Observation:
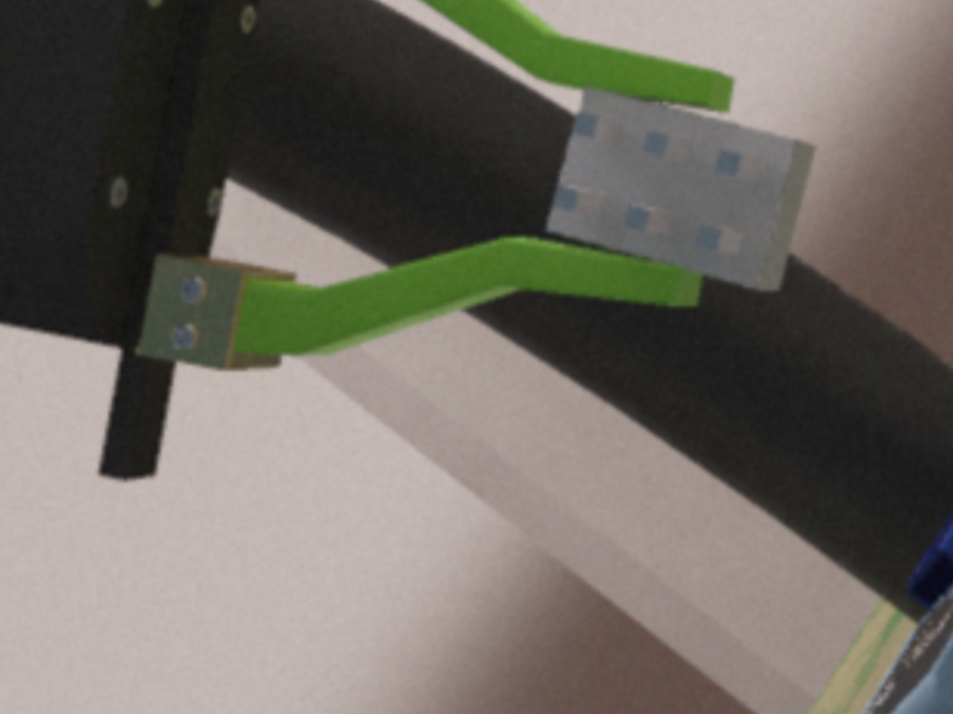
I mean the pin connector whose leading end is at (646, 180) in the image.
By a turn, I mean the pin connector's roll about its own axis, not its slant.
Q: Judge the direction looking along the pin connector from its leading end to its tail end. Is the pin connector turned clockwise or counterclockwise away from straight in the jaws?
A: clockwise
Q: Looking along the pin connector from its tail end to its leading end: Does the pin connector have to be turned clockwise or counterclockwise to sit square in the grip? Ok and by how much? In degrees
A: clockwise, 5.3°
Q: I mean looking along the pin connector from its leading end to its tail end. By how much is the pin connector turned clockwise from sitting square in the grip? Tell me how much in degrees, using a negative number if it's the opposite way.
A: 5.3
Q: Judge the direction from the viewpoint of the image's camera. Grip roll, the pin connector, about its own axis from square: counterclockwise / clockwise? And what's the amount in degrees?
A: clockwise, 5.3°
